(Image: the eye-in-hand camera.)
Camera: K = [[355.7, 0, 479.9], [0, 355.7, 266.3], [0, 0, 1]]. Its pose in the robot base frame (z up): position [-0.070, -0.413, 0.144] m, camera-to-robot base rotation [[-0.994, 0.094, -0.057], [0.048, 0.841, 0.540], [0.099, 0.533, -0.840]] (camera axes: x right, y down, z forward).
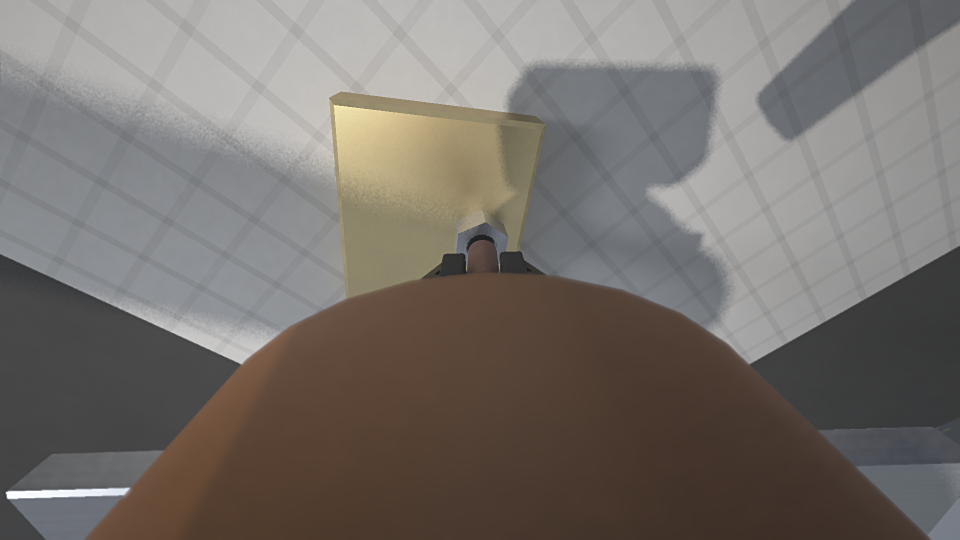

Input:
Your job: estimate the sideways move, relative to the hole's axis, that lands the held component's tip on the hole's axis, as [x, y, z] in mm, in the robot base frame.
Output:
[-0.3, 0.9, 0.0]
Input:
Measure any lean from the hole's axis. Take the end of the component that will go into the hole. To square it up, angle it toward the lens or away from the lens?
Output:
Toward the lens
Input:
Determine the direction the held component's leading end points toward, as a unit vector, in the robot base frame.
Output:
[-0.08, 0.14, -0.99]
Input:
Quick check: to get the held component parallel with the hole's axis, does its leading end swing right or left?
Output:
left
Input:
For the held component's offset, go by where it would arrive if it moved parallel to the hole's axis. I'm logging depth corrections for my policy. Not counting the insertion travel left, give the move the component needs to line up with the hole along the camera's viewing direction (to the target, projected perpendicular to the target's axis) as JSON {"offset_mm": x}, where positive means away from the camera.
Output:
{"offset_mm": 0.9}
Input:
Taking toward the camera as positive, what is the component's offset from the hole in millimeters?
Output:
0.9 mm
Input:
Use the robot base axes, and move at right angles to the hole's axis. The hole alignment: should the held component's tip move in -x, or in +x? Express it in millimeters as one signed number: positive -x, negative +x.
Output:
0.3
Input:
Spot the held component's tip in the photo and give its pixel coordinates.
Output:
x=482, y=253
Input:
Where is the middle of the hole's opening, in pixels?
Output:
x=481, y=248
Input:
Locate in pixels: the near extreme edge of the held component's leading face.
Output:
x=479, y=240
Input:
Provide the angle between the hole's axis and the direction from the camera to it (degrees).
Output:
30°
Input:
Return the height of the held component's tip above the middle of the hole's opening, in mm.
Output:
5.5 mm
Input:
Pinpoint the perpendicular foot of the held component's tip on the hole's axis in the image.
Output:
x=483, y=255
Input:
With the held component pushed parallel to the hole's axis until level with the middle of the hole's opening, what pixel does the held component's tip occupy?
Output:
x=480, y=246
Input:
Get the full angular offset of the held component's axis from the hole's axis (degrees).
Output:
9°
